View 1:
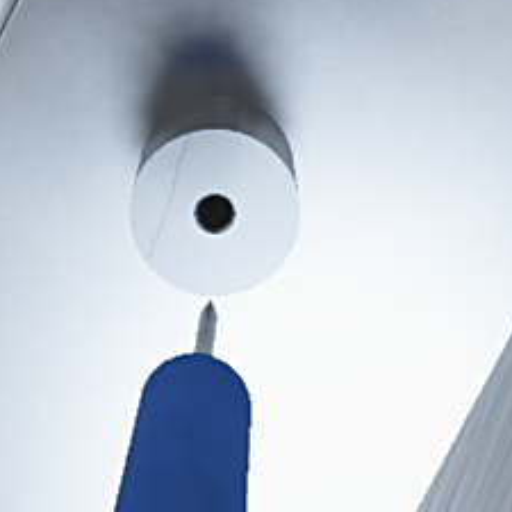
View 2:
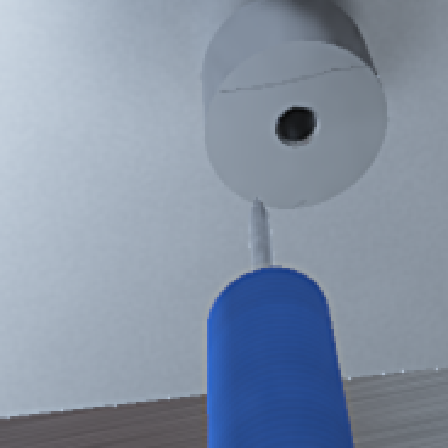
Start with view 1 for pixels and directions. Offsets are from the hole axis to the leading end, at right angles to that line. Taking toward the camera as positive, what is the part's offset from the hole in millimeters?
-5 mm
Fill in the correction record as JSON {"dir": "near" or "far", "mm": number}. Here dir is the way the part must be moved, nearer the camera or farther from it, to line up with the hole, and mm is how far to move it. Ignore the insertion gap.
{"dir": "near", "mm": 5}
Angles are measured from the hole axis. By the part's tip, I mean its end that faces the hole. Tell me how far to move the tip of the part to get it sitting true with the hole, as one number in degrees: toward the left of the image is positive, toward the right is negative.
3°
